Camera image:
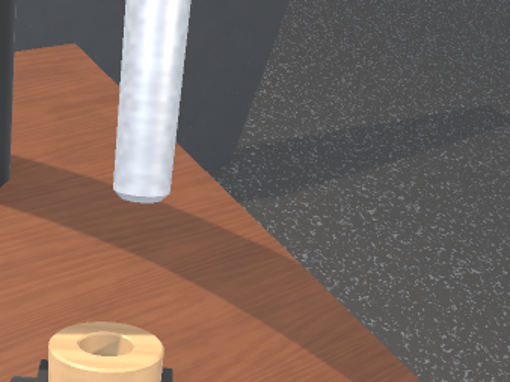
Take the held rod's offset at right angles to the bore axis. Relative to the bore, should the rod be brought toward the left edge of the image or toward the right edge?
It should be brought toward the left edge.
